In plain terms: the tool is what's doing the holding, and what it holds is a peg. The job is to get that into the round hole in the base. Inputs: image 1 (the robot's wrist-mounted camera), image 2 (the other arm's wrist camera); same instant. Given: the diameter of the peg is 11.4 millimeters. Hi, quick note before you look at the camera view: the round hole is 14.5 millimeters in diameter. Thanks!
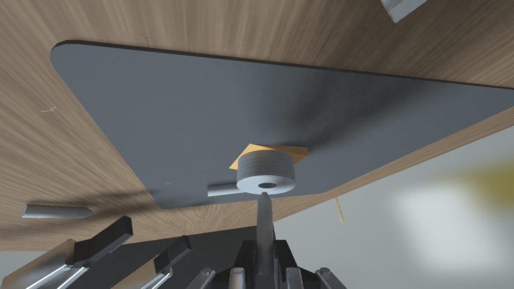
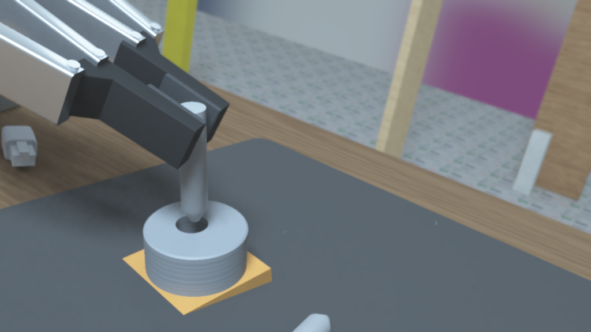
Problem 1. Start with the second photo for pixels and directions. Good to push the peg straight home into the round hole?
Not yet. Move the peg 1.3 mm left and 3.3 mm away from the camera. Then push it straight in.
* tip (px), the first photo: [264, 192]
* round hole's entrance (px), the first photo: [267, 185]
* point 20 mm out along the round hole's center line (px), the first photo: [268, 212]
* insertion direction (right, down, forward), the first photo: [0.00, -0.87, 0.49]
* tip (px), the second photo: [194, 219]
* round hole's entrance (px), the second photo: [192, 224]
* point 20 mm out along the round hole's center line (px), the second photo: [191, 185]
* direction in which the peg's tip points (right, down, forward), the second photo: [-0.05, 0.87, 0.49]
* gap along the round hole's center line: 4.6 mm
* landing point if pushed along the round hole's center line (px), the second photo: [195, 228]
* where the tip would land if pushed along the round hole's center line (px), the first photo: [264, 186]

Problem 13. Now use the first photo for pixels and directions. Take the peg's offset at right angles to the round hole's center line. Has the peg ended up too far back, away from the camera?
Yes

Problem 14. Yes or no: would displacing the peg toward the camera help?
Yes
